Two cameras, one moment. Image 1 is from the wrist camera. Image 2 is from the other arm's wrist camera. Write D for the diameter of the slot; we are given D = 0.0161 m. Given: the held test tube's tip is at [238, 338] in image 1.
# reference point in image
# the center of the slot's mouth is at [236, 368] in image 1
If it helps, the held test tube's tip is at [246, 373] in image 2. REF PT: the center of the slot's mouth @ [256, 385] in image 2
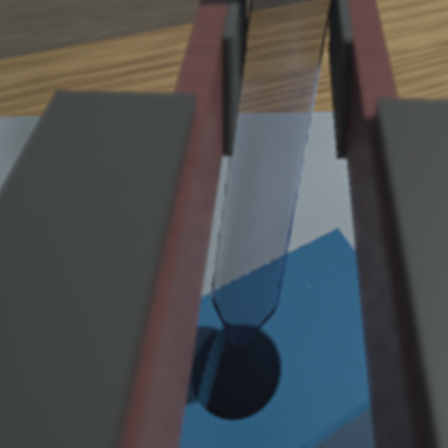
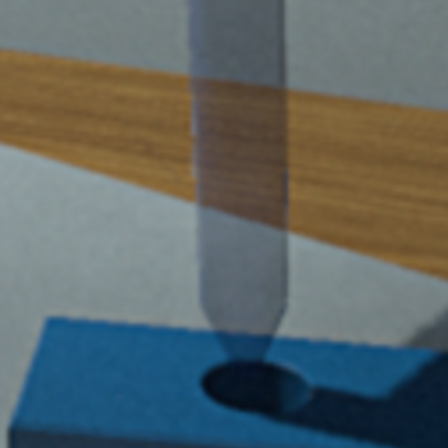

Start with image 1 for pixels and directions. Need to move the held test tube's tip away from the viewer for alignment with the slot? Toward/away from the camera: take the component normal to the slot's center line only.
no

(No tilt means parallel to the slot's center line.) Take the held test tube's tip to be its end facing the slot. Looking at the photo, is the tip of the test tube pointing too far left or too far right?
It's pointing too far left.

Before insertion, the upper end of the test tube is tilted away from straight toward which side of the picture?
Right
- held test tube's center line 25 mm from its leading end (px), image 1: [254, 233]
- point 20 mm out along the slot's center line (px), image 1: [236, 284]
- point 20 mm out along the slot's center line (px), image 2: [267, 260]
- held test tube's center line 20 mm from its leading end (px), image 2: [242, 242]
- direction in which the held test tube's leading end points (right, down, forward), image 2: [0.01, 0.88, 0.47]
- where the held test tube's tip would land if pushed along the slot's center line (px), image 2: [244, 392]
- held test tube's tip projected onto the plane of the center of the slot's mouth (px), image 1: [238, 350]
